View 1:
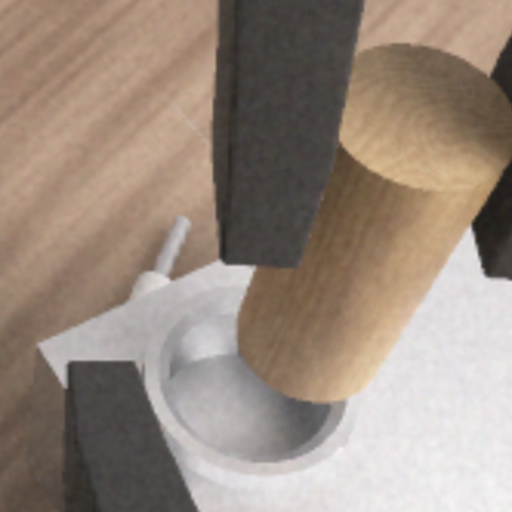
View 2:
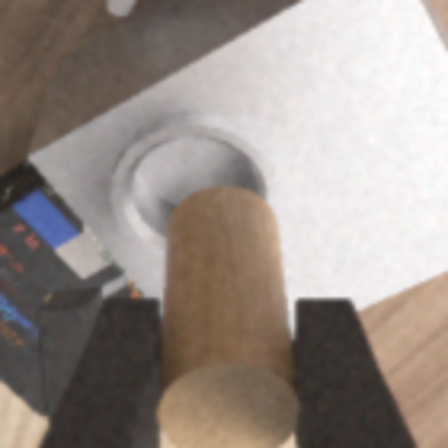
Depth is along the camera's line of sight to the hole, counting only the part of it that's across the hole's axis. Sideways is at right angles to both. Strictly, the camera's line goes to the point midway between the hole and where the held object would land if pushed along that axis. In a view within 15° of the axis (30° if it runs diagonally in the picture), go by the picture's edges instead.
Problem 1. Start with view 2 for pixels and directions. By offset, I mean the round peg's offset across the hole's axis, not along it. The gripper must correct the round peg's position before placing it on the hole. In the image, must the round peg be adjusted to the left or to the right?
To the left
